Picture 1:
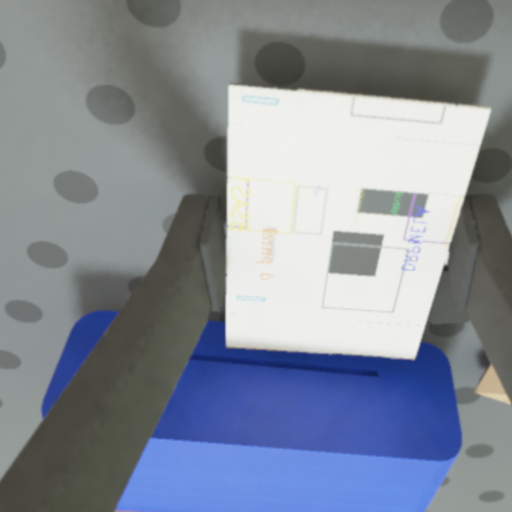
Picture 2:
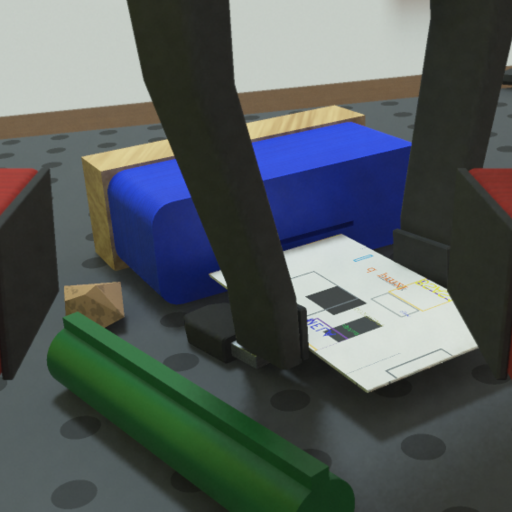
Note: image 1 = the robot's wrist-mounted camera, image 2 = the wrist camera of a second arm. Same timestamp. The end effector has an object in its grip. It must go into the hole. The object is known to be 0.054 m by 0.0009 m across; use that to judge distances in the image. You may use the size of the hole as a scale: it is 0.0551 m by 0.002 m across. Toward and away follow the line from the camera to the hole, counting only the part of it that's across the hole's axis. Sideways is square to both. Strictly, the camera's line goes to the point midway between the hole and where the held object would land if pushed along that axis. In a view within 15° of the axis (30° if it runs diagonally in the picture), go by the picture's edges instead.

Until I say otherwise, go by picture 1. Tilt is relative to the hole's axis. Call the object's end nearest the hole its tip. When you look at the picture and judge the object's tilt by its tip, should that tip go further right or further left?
The tip should go further left.

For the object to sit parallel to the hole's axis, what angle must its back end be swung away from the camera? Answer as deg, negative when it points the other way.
-1.2

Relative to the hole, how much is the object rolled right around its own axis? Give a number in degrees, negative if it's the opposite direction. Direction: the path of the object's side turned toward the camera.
0.0

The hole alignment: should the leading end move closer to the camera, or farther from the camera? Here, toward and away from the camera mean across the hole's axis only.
closer

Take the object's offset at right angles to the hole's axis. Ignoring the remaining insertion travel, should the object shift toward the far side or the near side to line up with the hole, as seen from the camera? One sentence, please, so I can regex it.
It should shift toward the near side.

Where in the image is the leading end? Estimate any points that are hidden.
(321, 351)

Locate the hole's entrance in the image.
(285, 365)

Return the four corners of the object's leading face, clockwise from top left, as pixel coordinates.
(231, 344), (409, 356), (409, 359), (231, 347)

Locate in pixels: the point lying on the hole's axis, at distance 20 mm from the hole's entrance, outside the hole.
(293, 323)

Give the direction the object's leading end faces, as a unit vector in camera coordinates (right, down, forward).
[-0.11, 0.80, 0.59]

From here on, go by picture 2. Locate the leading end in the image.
(277, 254)

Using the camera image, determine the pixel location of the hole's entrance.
(289, 240)

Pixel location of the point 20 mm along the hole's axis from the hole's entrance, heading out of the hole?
(318, 258)

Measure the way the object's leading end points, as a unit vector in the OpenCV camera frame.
[-0.50, -0.32, 0.80]

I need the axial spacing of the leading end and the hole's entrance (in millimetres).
8

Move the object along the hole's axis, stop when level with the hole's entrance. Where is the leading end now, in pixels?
(266, 246)

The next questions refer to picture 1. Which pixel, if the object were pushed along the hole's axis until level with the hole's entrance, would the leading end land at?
(317, 367)
